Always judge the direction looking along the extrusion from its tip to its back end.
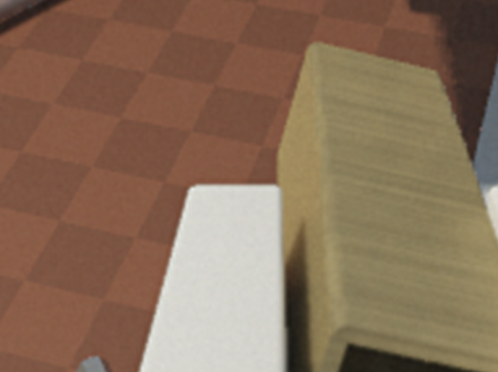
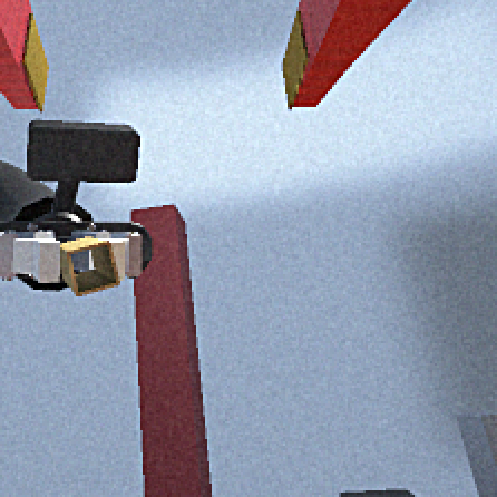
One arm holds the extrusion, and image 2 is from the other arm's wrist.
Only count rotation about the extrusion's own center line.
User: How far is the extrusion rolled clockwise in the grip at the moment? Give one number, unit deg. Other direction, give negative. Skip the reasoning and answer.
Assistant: -14.3
